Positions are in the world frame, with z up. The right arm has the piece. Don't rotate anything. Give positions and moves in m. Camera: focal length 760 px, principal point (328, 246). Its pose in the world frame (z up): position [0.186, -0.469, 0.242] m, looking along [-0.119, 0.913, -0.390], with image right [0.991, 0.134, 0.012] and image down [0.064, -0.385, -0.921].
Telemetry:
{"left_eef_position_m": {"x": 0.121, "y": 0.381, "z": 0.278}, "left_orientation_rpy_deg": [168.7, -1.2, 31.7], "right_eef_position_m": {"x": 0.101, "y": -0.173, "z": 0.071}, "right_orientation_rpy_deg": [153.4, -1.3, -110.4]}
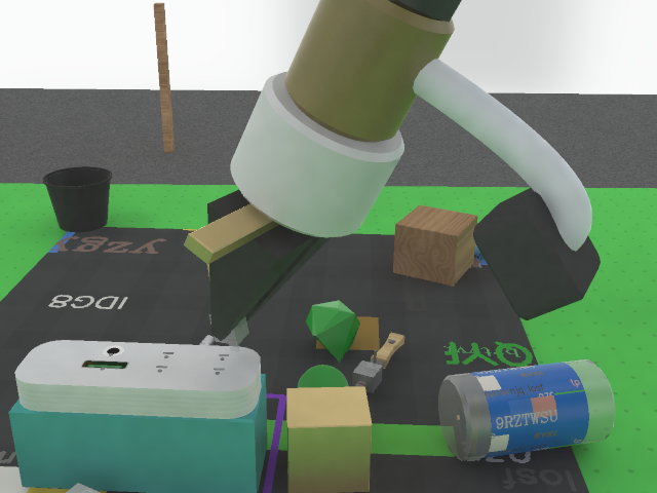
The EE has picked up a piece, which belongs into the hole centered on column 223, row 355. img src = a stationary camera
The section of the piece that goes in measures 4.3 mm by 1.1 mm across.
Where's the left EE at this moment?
{"x": 0.121, "y": 0.381, "z": 0.278}
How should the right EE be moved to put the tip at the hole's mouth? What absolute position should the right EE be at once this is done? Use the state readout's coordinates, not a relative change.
{"x": 0.096, "y": -0.173, "z": 0.068}
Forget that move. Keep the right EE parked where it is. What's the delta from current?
{"x": 0.000, "y": 0.000, "z": 0.000}
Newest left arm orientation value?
[168.7, -1.2, 31.7]
